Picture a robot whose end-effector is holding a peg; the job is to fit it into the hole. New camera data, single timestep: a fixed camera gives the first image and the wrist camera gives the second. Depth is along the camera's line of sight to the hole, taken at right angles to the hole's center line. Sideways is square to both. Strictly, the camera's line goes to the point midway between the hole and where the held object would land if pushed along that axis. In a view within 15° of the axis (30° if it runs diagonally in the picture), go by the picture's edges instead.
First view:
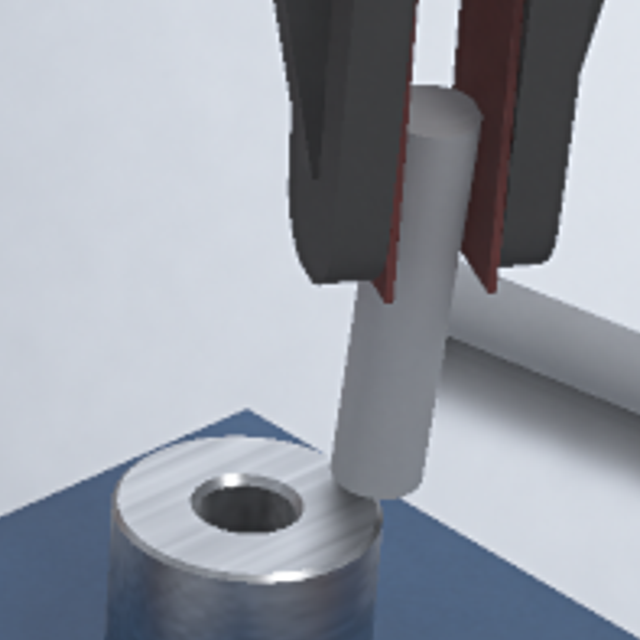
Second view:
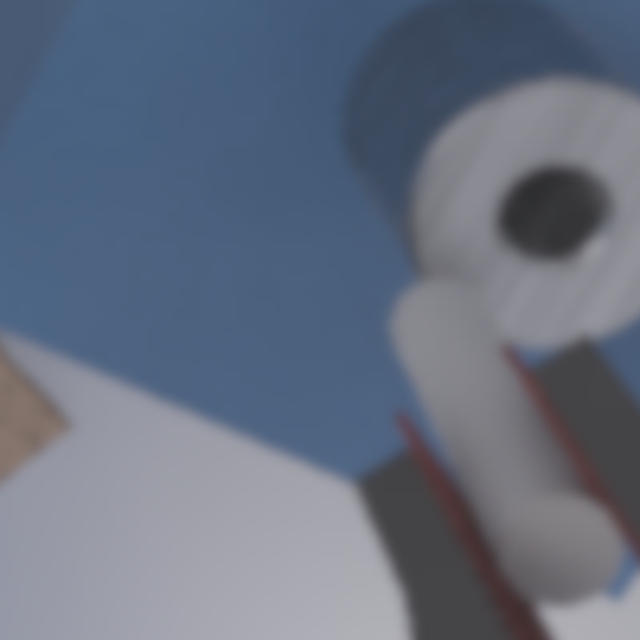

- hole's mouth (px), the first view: (247, 503)
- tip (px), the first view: (376, 471)
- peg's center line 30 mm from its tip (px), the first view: (433, 112)
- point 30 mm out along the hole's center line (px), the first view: (272, 120)
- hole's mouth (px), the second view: (555, 218)
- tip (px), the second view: (442, 325)
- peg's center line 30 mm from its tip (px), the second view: (560, 550)
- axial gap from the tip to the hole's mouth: 0.5 mm
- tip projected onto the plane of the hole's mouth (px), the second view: (440, 322)
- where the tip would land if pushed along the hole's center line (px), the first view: (376, 477)
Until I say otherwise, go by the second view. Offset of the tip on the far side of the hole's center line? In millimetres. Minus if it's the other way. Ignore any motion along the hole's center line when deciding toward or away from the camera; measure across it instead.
2.0
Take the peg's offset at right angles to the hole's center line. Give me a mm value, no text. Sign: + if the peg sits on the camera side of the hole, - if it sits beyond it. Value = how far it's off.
-2.0
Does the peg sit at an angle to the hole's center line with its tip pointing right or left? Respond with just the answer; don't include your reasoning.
right
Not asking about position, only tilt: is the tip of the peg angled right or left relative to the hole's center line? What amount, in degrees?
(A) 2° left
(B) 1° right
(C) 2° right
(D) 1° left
C
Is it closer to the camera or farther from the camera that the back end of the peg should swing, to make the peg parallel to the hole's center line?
farther
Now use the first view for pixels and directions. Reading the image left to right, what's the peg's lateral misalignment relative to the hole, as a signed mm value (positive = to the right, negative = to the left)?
+8.7 mm
